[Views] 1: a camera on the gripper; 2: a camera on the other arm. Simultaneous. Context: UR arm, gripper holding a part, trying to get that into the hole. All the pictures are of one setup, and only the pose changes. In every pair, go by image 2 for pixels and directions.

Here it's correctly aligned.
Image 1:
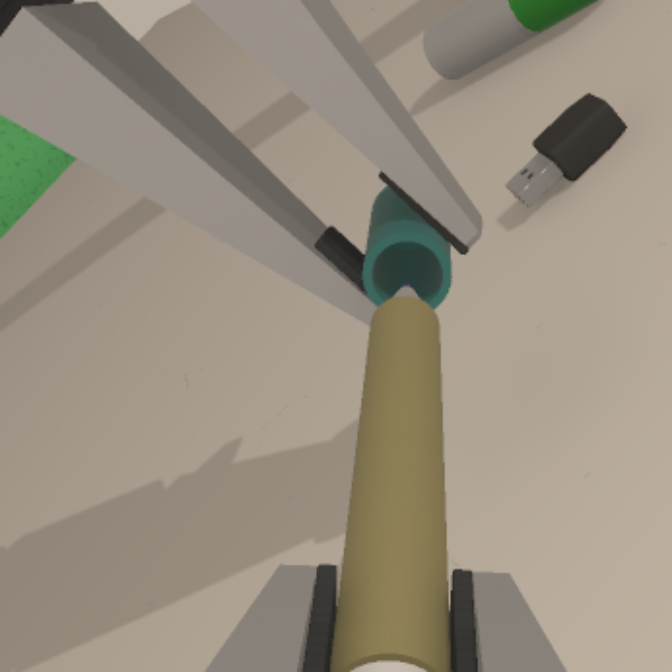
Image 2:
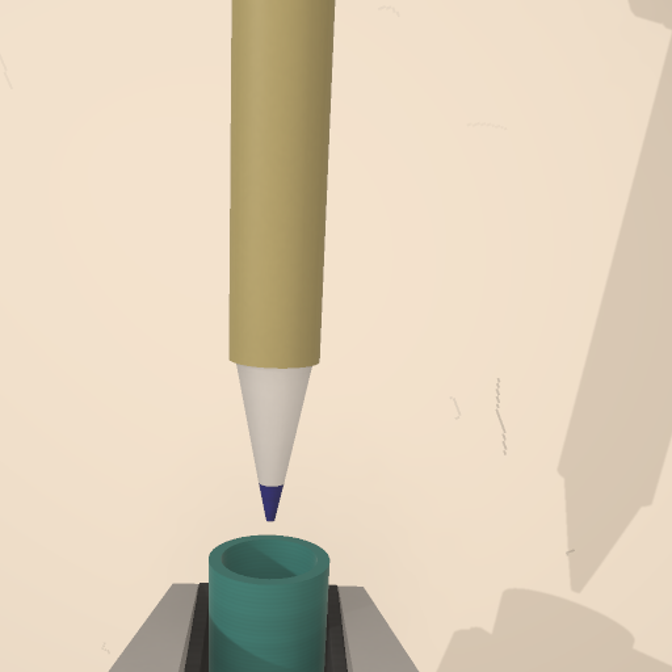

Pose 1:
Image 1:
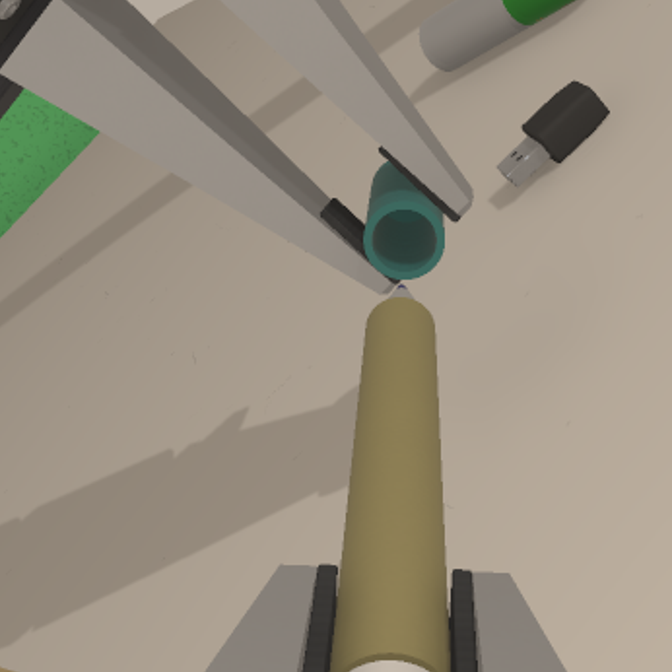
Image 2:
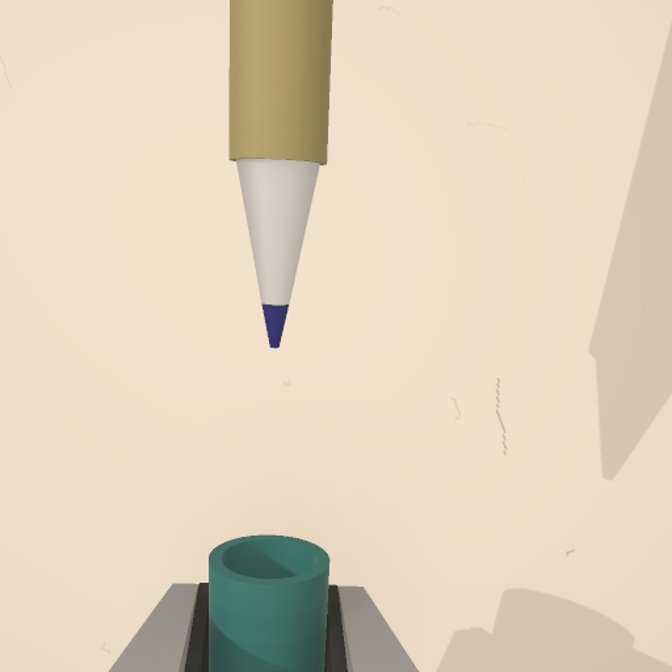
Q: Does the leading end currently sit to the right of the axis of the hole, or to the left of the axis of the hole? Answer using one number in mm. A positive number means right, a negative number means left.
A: 0.0
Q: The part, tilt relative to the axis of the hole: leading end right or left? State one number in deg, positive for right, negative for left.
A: 0
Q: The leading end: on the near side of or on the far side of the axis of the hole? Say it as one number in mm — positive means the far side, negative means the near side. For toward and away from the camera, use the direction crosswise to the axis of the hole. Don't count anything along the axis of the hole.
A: -0.1
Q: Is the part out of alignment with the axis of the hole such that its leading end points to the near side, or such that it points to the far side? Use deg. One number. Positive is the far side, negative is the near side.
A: 0
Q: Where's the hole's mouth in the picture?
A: (269, 558)
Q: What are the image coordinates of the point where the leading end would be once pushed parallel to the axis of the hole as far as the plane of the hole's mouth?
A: (269, 558)

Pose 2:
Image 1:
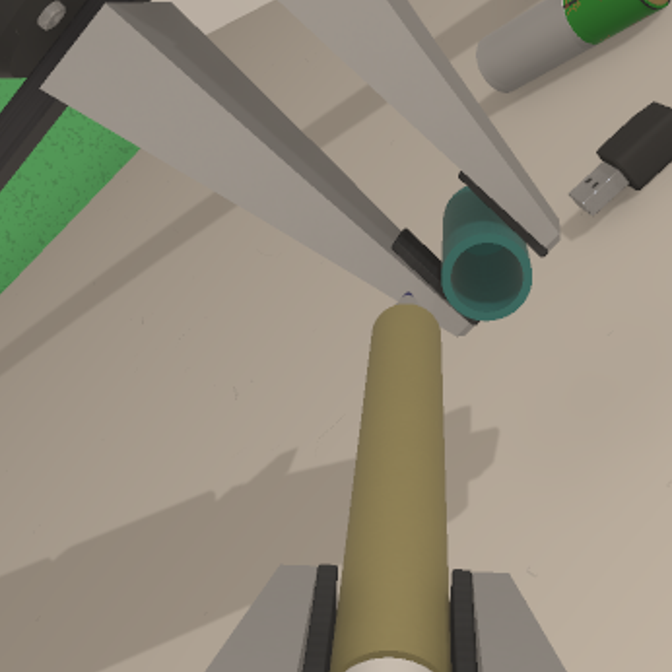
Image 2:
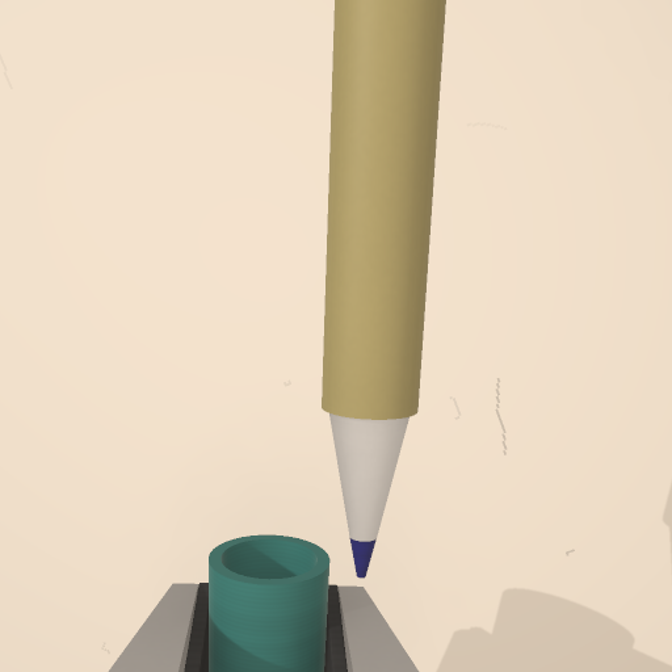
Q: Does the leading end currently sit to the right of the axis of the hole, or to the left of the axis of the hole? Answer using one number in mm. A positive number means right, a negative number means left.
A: 11.3
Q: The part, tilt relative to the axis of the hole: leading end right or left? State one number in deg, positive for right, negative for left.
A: 1
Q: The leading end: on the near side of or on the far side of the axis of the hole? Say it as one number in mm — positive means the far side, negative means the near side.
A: -7.3
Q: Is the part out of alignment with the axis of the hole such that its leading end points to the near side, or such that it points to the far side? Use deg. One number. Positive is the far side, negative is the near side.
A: -1
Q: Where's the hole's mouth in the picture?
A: (269, 558)
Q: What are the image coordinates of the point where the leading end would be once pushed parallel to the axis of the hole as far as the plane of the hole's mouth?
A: (360, 587)

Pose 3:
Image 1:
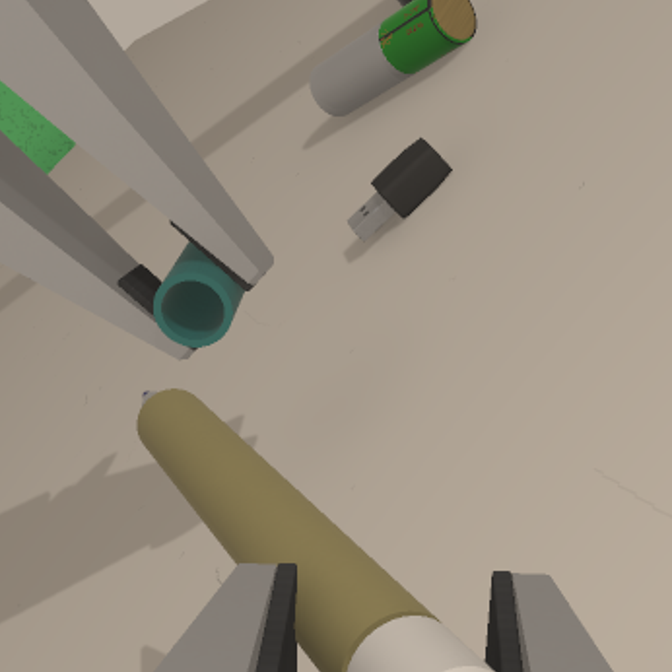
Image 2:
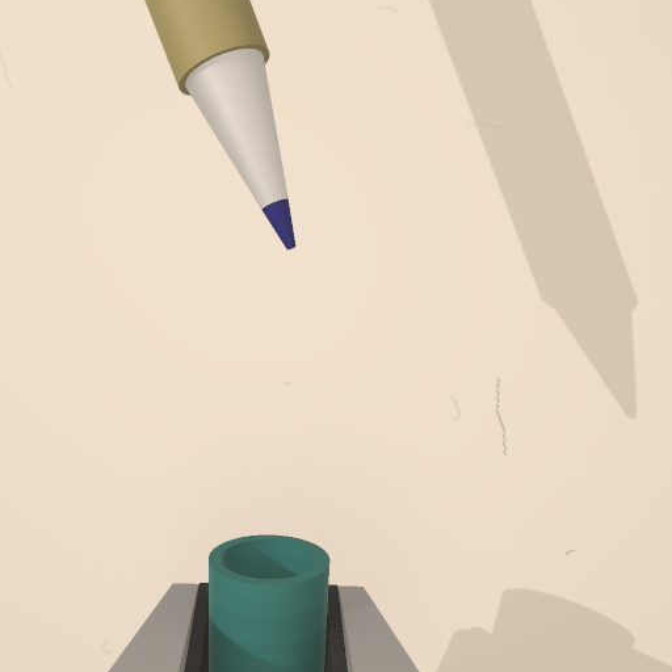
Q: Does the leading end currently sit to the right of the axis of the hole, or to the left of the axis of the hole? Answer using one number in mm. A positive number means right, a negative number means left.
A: 1.6
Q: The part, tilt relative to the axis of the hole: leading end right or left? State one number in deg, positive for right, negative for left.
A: 23
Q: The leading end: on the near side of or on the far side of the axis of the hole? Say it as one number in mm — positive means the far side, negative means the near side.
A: 0.0
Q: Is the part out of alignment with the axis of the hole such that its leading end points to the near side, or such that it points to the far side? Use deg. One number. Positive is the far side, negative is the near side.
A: -12
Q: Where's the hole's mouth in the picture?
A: (269, 558)
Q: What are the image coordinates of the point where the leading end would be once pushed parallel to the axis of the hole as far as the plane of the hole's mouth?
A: (282, 558)
